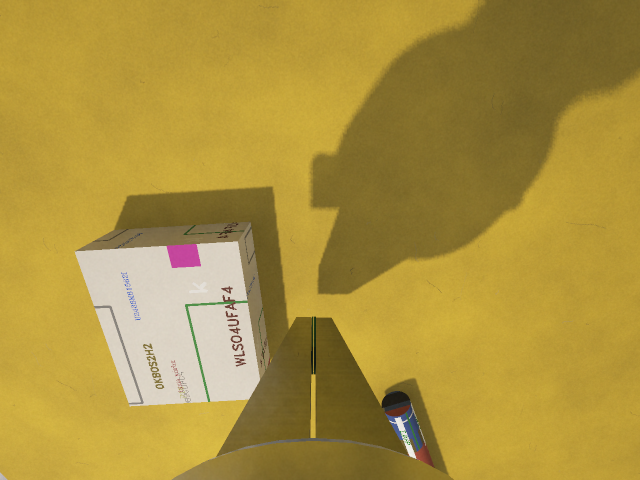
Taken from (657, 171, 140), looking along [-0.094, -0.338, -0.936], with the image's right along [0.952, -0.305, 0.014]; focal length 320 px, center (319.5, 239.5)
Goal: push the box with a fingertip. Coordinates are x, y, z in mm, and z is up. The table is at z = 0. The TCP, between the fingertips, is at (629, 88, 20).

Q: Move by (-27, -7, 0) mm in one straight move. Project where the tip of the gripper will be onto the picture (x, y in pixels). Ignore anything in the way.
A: (262, 357)

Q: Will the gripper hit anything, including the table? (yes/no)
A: yes

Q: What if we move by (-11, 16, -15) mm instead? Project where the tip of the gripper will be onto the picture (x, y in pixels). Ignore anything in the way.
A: (281, 289)

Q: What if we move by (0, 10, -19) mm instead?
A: (307, 289)
